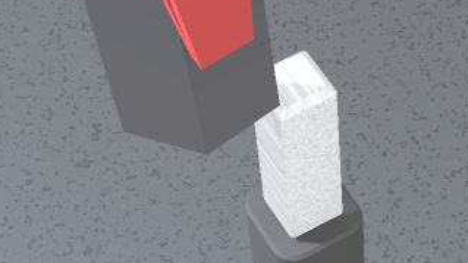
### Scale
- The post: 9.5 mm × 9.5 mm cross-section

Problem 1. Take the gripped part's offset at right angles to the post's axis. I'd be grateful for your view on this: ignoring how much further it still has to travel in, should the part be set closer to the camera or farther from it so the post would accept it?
farther
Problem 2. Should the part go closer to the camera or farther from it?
Farther
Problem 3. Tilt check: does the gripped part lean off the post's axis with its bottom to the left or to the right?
Right
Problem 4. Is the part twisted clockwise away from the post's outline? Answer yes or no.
Yes
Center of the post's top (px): [292, 80]
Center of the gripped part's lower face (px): [197, 84]
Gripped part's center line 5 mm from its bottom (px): [191, 60]
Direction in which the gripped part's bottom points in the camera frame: [0.08, 0.52, 0.85]
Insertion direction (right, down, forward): [0.04, 0.52, 0.85]
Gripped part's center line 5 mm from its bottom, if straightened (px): [192, 60]
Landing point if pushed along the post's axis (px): [206, 141]
